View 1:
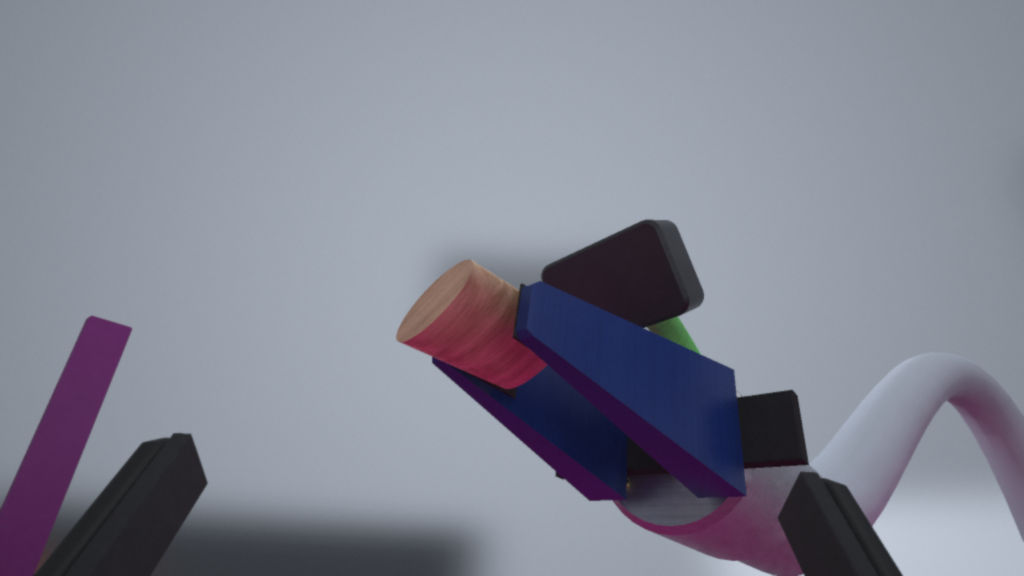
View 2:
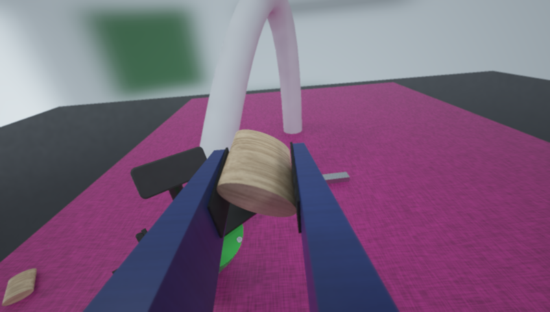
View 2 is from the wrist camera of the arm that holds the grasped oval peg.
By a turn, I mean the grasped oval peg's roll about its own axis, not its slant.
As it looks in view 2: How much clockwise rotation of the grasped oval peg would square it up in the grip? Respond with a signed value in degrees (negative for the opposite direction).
-29.8
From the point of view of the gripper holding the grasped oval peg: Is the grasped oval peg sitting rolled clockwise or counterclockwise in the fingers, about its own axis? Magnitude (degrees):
clockwise, 29.8°
